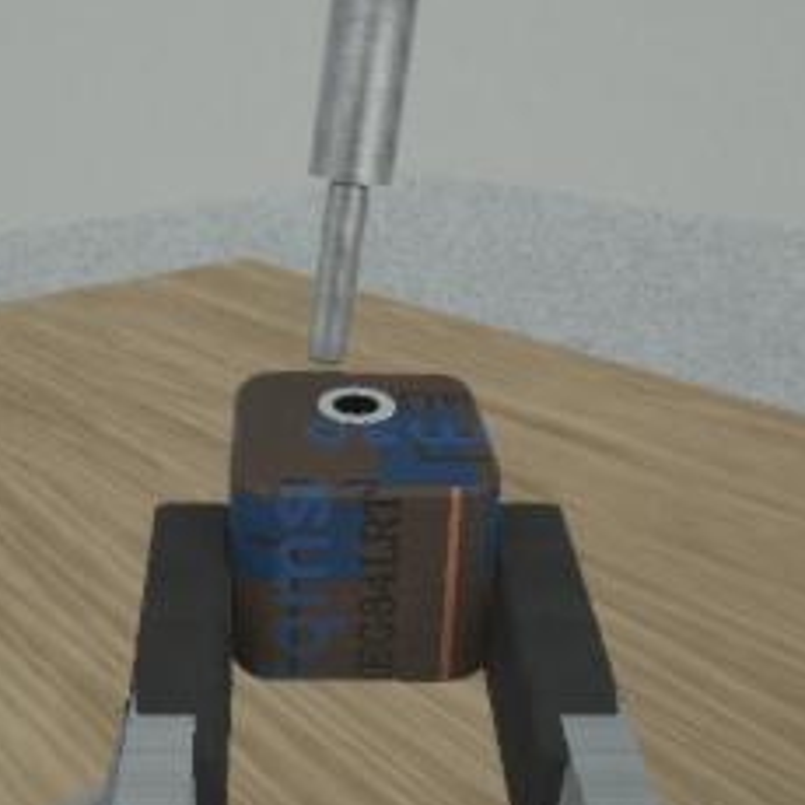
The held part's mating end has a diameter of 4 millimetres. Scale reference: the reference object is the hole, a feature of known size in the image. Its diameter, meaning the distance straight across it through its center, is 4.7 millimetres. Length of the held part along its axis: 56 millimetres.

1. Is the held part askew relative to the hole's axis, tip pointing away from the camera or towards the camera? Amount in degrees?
Towards, 10 degrees

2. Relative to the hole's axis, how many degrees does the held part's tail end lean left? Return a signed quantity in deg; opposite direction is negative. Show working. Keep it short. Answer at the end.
Tip at (325, 360)
30 mm back along its center line: (367, 50)
If it were straight, that would be at (330, 51)
The difference has a component of 37.1 px right
At about 11.08 px/mm, that's 37.1 / 11.08 = 3.3 mm
Its tail end leans asin(3.3 / 30) = 6° that way, so its tip points left
=> -6

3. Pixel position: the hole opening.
(356, 405)

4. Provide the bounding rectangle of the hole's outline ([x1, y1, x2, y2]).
[332, 394, 380, 416]

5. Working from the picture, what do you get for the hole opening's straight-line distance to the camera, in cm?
11.0 cm

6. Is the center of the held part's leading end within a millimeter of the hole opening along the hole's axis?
No

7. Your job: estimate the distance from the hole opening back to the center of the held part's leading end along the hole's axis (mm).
4.2 mm

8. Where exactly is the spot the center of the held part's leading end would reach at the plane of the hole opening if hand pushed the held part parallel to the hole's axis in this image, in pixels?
(324, 399)
